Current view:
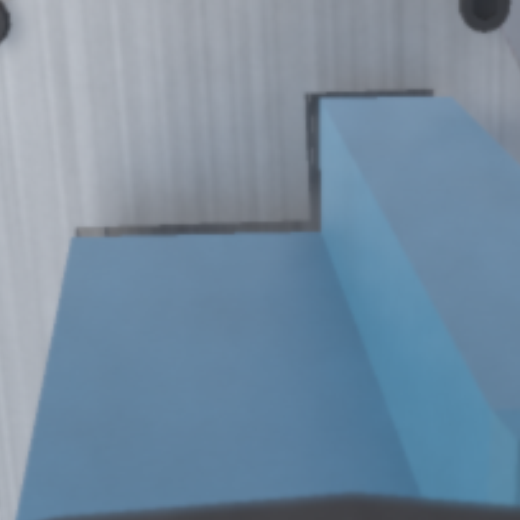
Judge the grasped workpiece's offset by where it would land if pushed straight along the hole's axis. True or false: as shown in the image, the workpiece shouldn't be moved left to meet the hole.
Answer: False
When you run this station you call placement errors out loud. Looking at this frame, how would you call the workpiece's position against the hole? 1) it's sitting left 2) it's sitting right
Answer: 2
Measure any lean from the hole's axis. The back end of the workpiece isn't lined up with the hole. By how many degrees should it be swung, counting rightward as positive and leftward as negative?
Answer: -6°
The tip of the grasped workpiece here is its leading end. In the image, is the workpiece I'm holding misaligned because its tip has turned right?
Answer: No
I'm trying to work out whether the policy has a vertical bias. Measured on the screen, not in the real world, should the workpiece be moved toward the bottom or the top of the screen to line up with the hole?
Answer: Bottom
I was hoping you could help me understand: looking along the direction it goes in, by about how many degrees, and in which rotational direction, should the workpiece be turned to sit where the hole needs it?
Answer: 2° counterclockwise
